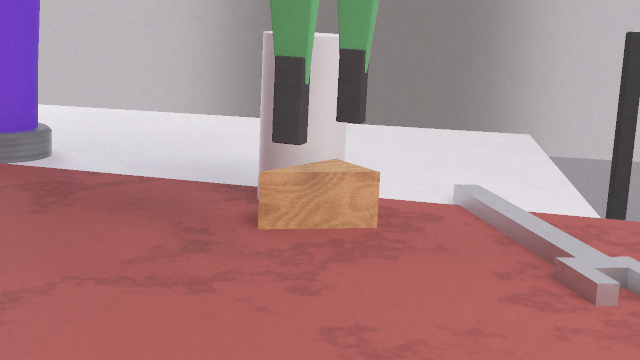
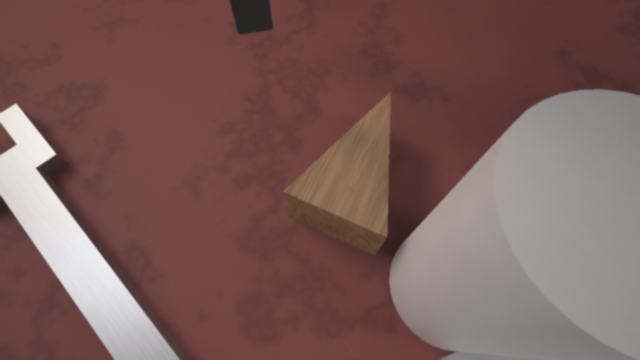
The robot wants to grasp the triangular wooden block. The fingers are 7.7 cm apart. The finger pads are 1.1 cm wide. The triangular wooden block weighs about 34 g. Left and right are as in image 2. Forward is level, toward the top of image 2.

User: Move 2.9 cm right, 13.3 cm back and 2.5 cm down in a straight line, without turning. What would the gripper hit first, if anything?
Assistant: Nothing
